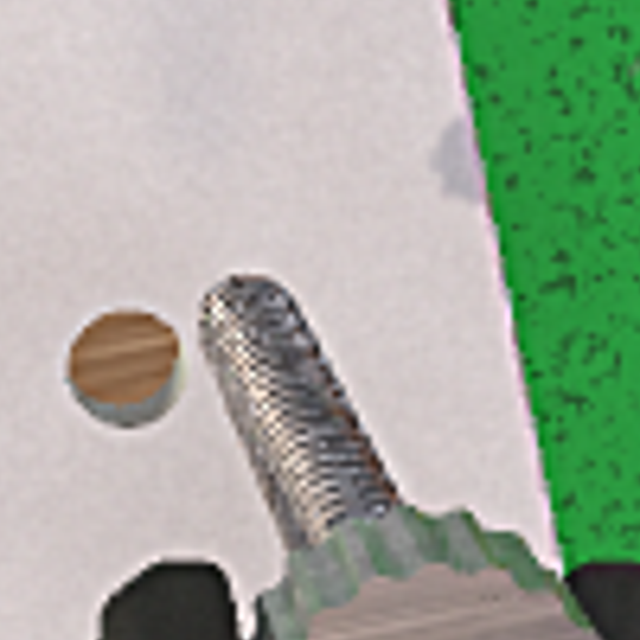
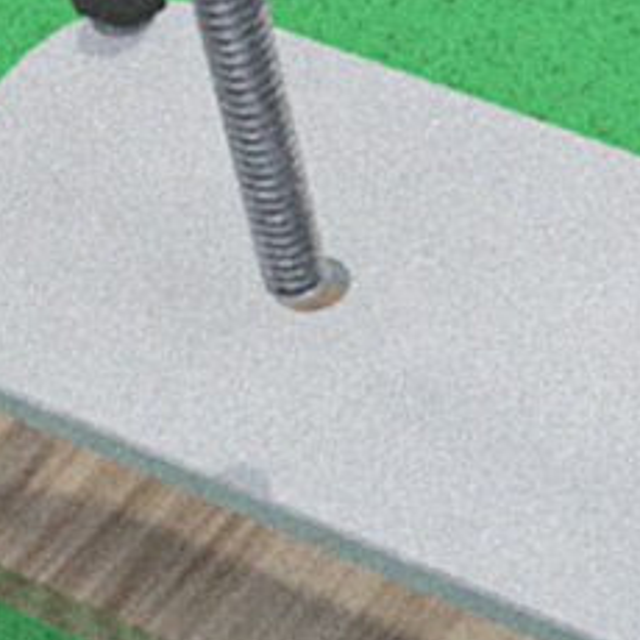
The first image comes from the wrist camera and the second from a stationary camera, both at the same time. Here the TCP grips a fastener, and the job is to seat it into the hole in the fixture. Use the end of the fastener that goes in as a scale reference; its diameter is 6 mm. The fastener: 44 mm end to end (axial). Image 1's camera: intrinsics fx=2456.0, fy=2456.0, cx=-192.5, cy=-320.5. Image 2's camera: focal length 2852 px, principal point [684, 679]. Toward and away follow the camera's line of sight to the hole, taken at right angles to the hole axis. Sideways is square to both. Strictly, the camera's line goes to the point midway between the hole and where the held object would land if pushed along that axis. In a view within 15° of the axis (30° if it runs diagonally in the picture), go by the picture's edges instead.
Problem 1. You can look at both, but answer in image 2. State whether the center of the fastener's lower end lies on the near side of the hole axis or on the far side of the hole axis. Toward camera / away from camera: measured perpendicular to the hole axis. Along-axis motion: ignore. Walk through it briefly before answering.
Image 2: tip at [296, 280], hole at [311, 283]
Image 1: tip at [247, 321], hole at [127, 369]
Let g be the gap along the axis, d the offset away from image 2's camera, and s the offset to the right in image 2
s ≈ -1.2 mm
In image 2 it looks 0.5 mm out along the axis: 0.72 g + 0.69 d = 0.5
In image 1 it looks 7.3 mm across the axis (right is positive): -0.82 d - 0.58 s = 7.3
Solving: g = 8.4 mm, d = -8.1 mm
Answer: near side

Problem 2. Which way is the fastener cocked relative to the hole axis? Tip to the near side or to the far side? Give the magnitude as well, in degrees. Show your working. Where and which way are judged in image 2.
Tip at [296, 280]
20 mm back along its center line: [252, 99]
If it were straight, that would be at [257, 102]
The difference has a component of 4.5 px to the far side
At about 8.16 px/mm, that's 4.5 / 8.16 = 0.6 mm
Its rear end leans asin(0.6 / 20) = 2° that way, so its tip points to the near side
Answer: near side, 2 degrees
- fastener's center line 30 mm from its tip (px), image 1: [366, 572]
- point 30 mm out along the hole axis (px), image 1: [208, 594]
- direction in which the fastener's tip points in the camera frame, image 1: [0.00, -0.11, 0.99]
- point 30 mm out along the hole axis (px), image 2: [255, 22]
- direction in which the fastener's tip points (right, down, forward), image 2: [0.07, 0.62, 0.78]
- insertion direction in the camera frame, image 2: [0.05, 0.61, 0.79]
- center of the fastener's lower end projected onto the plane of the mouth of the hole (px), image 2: [311, 348]
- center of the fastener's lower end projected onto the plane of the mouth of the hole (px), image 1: [222, 273]

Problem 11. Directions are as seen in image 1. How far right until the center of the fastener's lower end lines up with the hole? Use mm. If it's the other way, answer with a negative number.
-7.5

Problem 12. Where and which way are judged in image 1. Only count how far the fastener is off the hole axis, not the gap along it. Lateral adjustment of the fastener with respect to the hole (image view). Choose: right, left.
Left
